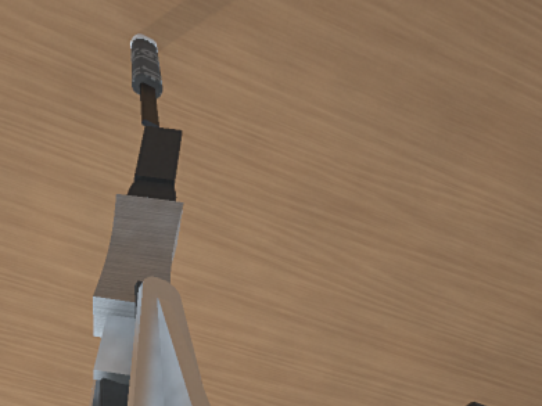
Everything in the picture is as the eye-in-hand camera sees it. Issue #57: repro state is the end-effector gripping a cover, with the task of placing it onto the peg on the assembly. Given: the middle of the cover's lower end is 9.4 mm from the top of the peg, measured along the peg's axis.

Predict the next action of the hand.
Swing the cover's rear end 11 degrees right and 15 degrees toward the camera, pivoting on its leading end. Roll it 22 degrees clockwise, as seen from its rear end. Shift the cover 3.5 mm left and 0.6 mm toward the camera. Then slide it straight on.
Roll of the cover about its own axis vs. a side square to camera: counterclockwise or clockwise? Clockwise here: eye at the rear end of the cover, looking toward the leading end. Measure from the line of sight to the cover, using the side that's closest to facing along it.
Counterclockwise
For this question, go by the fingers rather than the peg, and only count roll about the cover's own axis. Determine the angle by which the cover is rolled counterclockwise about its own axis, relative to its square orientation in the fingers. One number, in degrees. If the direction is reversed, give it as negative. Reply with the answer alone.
22
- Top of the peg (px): (150, 125)
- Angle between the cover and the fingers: 17 degrees
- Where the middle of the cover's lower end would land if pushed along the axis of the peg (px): (161, 125)
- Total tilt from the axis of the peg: 18 degrees
